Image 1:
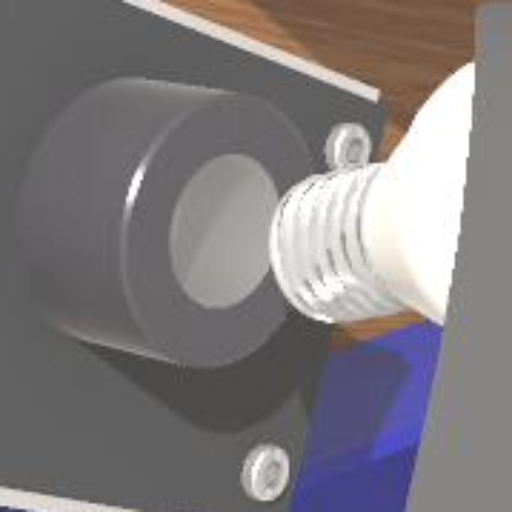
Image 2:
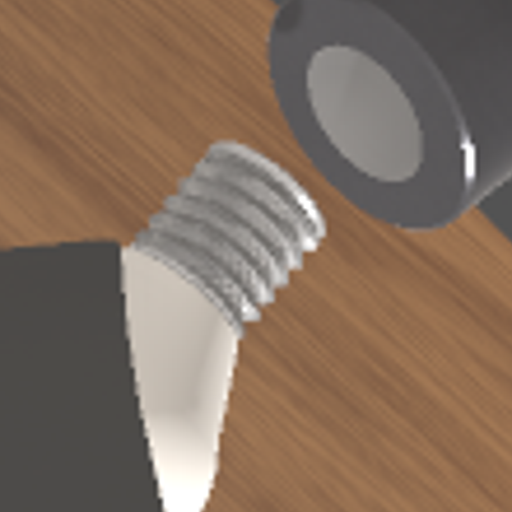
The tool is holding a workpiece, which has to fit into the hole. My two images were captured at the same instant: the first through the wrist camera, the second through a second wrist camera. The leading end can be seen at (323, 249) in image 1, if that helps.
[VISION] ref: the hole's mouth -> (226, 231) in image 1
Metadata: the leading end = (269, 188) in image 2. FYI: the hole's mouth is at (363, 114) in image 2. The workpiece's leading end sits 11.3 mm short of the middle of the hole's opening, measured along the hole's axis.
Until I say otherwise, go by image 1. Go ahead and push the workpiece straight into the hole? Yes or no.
No. Swing the workpiece's rear end 14° down in the image and 10° away from the camera, pivoting on its leading end. Then slide it straight in.

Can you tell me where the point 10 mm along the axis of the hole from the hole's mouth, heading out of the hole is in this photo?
(314, 248)

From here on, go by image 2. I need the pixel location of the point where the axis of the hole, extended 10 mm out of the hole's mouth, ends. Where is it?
(278, 177)

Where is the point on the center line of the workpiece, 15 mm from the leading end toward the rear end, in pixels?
(154, 328)

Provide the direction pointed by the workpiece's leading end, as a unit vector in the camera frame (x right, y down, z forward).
[0.62, -0.76, 0.19]

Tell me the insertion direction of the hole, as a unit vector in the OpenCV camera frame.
[0.74, -0.56, 0.38]

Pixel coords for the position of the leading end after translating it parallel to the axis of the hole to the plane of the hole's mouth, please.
(366, 117)

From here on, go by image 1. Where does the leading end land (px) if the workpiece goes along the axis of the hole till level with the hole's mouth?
(223, 230)

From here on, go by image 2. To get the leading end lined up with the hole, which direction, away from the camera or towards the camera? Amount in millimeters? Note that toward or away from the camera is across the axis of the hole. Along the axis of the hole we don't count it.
0 mm
